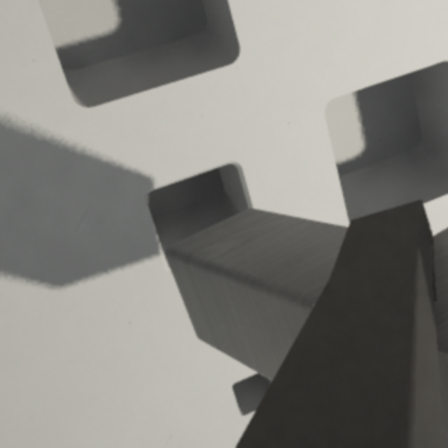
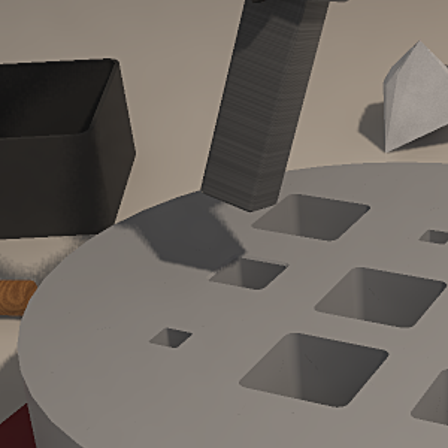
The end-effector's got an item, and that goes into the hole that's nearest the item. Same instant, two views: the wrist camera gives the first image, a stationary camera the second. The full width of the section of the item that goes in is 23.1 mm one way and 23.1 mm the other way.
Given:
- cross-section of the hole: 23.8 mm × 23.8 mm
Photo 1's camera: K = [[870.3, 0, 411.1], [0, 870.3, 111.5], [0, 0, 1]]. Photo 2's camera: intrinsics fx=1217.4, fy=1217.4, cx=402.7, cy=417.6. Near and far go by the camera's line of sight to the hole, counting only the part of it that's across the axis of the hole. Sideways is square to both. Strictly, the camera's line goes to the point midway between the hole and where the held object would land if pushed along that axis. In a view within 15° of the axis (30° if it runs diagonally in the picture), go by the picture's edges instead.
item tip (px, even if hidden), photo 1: (226, 272)
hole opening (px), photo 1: (203, 218)
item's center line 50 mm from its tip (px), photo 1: (334, 312)
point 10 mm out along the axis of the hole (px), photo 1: (213, 235)
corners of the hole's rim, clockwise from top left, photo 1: (144, 194), (236, 162), (258, 240), (170, 274)
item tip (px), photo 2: (238, 199)
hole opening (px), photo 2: (247, 271)
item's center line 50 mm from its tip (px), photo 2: (270, 70)
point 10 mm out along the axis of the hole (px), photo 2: (245, 248)
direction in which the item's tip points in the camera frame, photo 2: [-0.29, 0.87, 0.39]
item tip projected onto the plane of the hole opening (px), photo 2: (244, 270)
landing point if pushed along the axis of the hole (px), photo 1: (196, 218)

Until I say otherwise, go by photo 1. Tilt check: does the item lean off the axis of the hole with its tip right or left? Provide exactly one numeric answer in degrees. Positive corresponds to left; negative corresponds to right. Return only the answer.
15

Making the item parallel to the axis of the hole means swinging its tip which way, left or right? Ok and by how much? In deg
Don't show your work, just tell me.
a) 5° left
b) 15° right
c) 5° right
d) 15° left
b

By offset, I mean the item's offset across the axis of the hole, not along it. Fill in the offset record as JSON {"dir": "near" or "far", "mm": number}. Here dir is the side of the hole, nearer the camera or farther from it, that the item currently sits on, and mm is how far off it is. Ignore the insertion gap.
{"dir": "near", "mm": 1}

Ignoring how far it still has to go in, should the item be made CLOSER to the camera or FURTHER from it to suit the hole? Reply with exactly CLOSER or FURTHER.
FURTHER

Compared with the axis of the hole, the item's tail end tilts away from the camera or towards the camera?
towards

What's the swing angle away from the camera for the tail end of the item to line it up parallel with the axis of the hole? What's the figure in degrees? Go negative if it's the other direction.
12

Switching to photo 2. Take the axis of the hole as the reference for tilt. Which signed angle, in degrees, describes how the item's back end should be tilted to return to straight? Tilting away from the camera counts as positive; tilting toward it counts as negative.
-6°

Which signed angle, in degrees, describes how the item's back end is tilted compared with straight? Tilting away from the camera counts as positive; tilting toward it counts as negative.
+6°

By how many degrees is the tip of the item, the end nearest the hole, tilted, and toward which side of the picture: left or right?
18° to the left

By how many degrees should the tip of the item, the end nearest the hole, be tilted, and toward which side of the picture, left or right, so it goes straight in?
18° to the right
